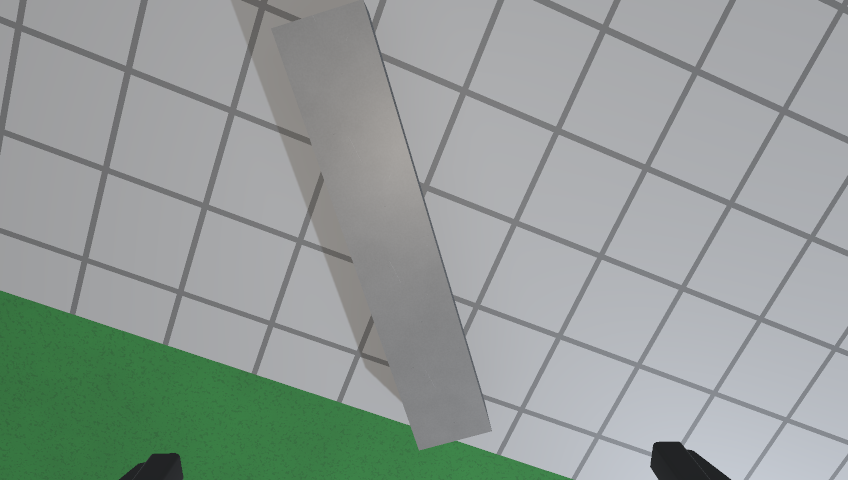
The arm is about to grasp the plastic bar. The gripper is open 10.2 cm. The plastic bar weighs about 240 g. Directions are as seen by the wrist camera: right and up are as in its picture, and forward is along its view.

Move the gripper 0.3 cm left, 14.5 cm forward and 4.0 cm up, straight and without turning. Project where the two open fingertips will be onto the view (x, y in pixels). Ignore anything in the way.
[316, 257] and [513, 254]

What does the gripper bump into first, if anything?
Nothing

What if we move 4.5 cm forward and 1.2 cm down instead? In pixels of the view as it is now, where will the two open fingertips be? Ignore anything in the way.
[255, 435] and [582, 428]

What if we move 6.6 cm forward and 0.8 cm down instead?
[276, 399] and [563, 393]

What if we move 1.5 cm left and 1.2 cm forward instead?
[145, 442] and [566, 432]

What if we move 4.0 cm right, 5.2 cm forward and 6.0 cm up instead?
[388, 205] and [699, 201]

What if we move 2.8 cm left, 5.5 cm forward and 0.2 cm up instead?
[181, 380] and [489, 374]

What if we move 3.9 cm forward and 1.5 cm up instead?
[246, 352] and [588, 345]

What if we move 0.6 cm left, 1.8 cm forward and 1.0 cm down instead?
[196, 473] and [595, 463]
